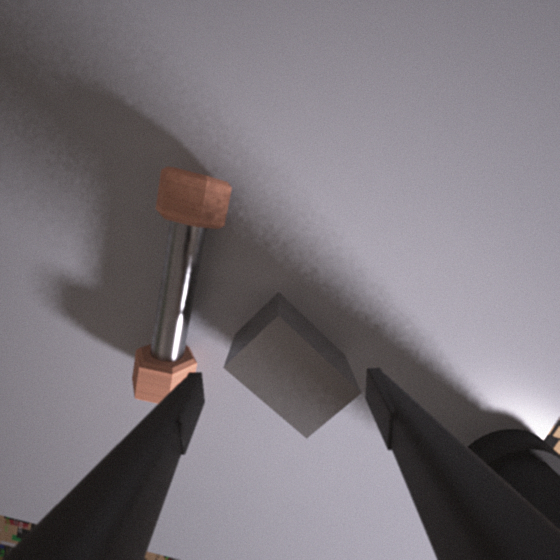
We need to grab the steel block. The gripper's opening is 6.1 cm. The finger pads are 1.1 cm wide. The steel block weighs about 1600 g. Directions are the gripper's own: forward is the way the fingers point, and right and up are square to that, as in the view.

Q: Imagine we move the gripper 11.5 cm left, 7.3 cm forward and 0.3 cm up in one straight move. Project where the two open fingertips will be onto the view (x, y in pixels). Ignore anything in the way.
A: [46, 316] and [145, 314]

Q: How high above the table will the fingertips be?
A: 5.2 cm

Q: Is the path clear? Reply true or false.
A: true
